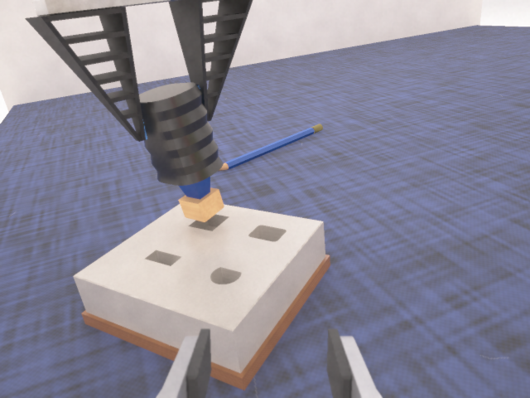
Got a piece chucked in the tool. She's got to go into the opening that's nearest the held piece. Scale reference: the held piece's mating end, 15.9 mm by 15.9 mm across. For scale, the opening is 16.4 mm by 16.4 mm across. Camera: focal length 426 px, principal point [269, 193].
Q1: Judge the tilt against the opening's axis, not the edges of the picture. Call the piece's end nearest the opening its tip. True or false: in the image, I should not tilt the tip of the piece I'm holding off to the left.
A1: False

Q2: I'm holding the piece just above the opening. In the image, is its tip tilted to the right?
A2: Yes

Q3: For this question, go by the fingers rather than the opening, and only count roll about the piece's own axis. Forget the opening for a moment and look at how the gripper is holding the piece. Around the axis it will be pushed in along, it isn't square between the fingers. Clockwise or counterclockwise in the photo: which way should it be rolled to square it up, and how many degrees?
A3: clockwise, 14 degrees

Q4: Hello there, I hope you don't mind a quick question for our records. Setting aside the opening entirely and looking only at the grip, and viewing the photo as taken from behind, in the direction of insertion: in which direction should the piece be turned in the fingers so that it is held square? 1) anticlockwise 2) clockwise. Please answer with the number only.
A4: 2

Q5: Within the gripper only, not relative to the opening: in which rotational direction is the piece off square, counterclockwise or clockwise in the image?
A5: Counterclockwise

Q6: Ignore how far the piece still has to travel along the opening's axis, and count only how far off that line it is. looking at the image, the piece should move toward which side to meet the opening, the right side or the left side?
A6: the right side

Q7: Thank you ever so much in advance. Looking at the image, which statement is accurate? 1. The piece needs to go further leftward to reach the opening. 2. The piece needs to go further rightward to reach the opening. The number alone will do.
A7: 2

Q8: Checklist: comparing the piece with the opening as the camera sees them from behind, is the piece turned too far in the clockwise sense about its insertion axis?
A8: Yes

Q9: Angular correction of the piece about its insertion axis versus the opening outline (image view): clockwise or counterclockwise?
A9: counterclockwise

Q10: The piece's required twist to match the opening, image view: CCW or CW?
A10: CCW
